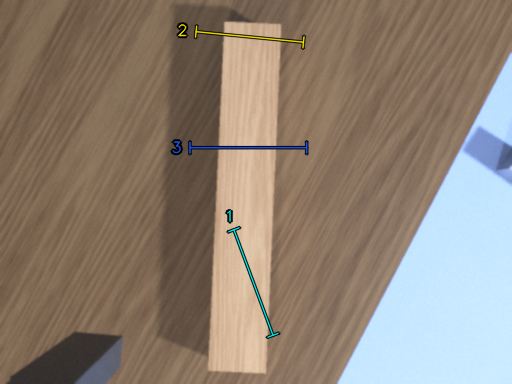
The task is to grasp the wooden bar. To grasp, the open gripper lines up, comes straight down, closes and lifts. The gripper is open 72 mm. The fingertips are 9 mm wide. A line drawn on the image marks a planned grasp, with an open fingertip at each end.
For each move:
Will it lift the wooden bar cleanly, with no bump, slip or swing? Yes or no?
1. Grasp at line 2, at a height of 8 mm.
Yes
